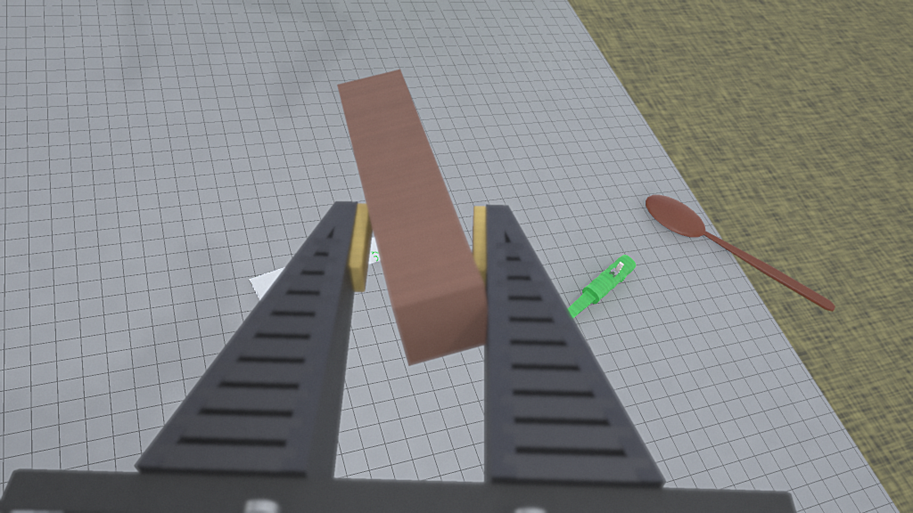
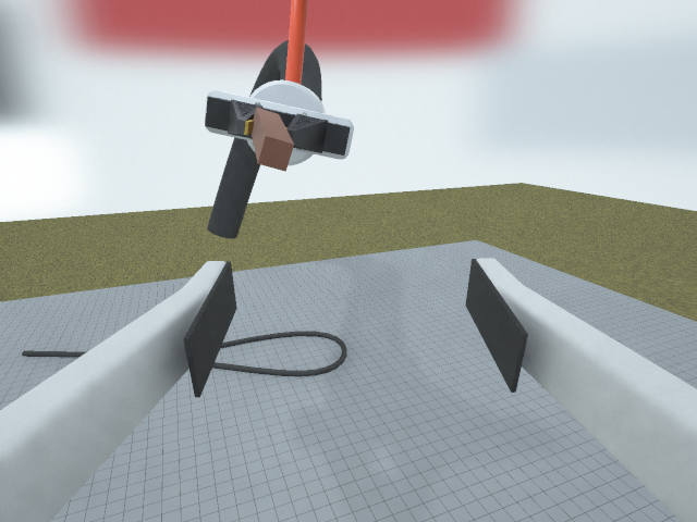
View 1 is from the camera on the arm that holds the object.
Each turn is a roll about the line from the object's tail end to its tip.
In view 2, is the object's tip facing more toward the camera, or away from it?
Toward

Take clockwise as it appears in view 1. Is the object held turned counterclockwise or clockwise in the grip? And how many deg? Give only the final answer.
Counterclockwise, 8.4 degrees

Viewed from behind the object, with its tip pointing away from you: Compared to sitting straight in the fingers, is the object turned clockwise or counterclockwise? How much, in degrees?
Counterclockwise, 8.4 degrees

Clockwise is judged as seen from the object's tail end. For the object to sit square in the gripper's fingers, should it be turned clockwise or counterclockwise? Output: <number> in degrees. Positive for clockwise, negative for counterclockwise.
8.4

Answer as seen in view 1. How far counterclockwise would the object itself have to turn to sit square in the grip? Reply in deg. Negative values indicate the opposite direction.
-8.4
